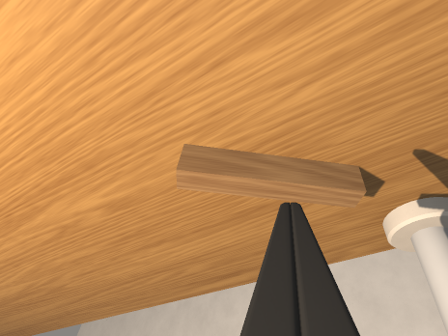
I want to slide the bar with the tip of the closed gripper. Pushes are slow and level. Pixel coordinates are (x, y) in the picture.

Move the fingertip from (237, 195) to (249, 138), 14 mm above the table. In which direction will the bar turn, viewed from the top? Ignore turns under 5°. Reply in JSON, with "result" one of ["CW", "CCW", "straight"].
{"result": "CW"}
